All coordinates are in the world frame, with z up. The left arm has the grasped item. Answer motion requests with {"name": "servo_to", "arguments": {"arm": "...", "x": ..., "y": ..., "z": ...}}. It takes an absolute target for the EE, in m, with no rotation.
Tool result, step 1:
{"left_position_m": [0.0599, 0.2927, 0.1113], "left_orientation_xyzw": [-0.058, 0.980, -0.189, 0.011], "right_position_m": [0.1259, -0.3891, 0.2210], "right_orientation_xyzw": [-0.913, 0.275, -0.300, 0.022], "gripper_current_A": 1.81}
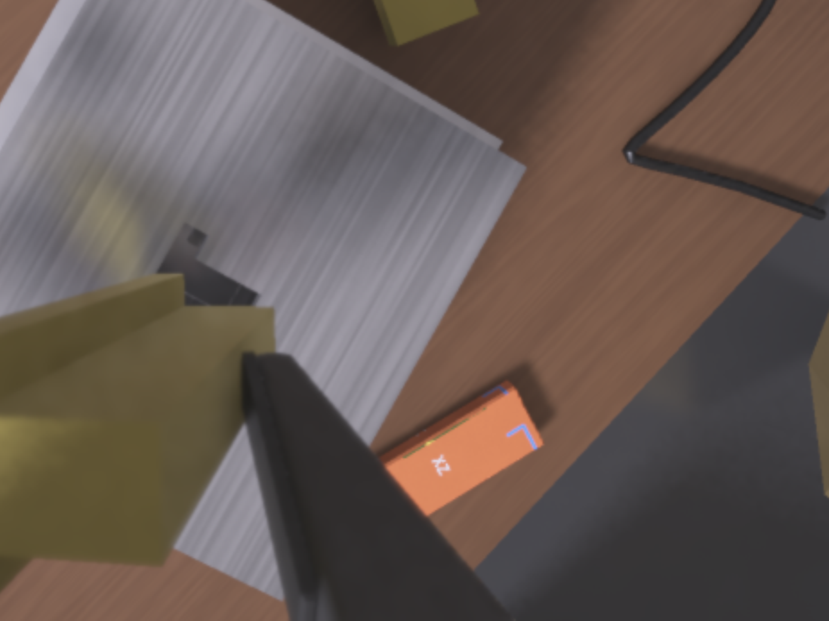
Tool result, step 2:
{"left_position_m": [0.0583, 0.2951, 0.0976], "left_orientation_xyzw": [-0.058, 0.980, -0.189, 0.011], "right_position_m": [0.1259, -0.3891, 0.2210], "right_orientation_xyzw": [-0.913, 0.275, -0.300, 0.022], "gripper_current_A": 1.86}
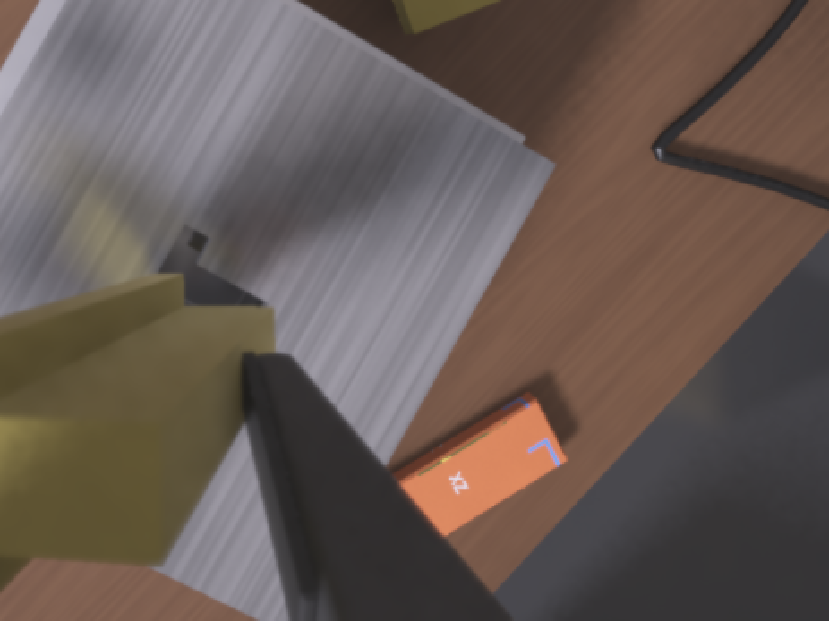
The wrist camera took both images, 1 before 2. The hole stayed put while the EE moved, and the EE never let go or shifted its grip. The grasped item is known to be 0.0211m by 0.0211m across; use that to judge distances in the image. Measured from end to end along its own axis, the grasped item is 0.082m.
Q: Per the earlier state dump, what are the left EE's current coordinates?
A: [0.0583, 0.2951, 0.0976]
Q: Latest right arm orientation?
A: [-0.913, 0.275, -0.300, 0.022]
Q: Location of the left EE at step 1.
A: [0.0599, 0.2927, 0.1113]
